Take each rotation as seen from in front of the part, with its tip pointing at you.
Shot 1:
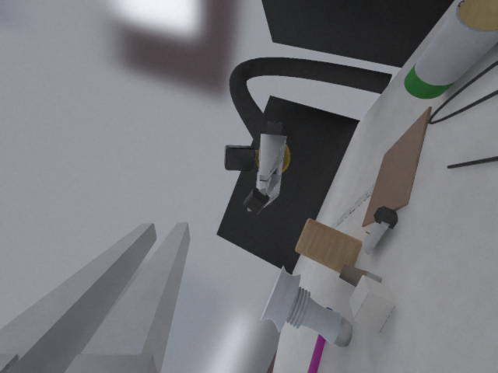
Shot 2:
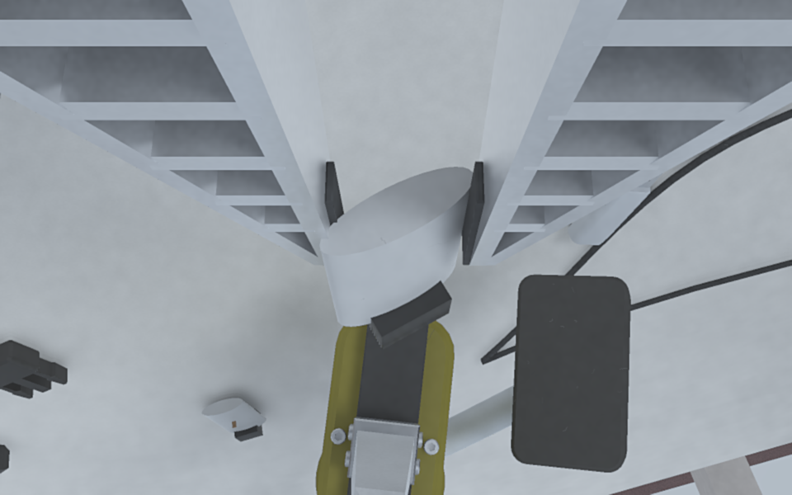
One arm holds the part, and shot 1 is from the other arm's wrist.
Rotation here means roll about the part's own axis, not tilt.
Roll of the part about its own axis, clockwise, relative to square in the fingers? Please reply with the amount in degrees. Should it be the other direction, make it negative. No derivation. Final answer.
+30
